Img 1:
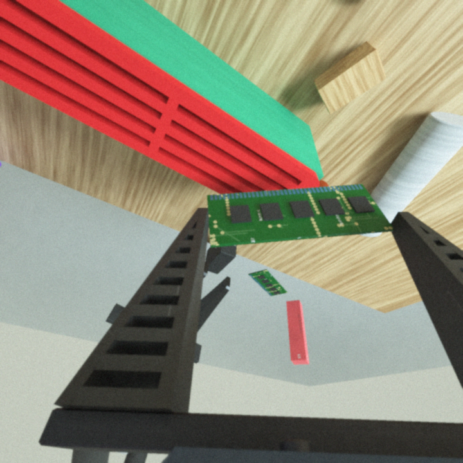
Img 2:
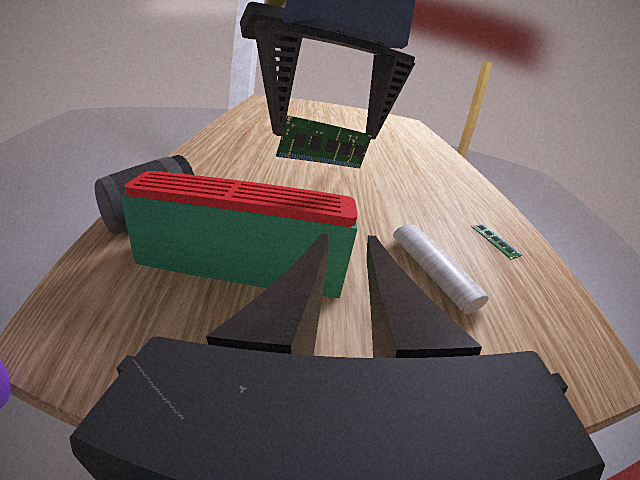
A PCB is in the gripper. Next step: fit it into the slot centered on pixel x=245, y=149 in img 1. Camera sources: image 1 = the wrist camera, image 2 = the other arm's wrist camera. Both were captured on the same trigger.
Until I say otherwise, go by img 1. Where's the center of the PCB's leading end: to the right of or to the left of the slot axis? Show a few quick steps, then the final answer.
Leading end at [286, 190], slot at [245, 149]
Gap along the axis ≈ 25.6 mm
Pushed straight in, it lands at [280, 163]
Its miss has a component of 32.7 px to the right
Scale that way ≈ 1.82 px/mm
Offset = 32.7 / 1.82 = 18.0 mm
Answer: right

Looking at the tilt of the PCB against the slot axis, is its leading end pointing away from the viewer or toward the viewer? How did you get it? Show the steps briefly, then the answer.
If it were straight, the PCB would be seen about 37° from end-on
It's seen about 44° from end-on
Its back end leans 44 - 37 = 7° away from the viewer, so its leading end points toward the viewer
Answer: toward

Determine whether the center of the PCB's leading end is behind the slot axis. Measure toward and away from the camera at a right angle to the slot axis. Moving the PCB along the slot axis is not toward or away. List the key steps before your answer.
Img 1: leading end at [286, 190], slot at [245, 149]
Img 2: leading end at [321, 162], slot at [289, 190]
Let g be the gap along the axis, d the offset away from img 1's camera, and s the offset to the right in img 1
s ≈ 18.0 mm
In img 1 it looks 20.1 mm out along the axis: 0.46 g + 0.88 d - 0.12 s = 20.1
In img 2 it looks 24.7 mm out along the axis: 0.93 g - 0.28 d + 0.23 s = 24.7
Solving: g = 25.7 mm, d = 11.9 mm
Answer: yes

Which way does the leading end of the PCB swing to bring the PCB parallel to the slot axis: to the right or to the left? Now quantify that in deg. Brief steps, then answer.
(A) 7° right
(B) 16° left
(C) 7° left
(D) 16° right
Leading end at [286, 190]
30 mm back along its center line: [304, 237]
If it were straight, that would be at [295, 234]
The difference has a component of 8.9 px to the right
At about 2.5 px/mm, that's 8.9 / 2.5 = 3.6 mm
Its back end leans asin(3.6 / 30) = 7° that way, so its leading end points to the left
Answer: A

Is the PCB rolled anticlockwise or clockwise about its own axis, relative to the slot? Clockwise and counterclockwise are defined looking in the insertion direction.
anticlockwise

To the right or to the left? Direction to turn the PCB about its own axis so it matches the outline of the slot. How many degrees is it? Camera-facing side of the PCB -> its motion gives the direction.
right, 32°

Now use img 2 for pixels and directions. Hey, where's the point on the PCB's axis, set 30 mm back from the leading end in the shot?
[333, 126]

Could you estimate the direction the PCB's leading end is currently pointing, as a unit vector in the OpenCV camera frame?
[-0.30, 0.83, 0.47]

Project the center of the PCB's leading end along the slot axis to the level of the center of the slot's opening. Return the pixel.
[316, 193]

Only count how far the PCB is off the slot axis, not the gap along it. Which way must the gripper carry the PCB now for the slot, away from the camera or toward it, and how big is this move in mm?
Toward the camera, 3.2 mm.
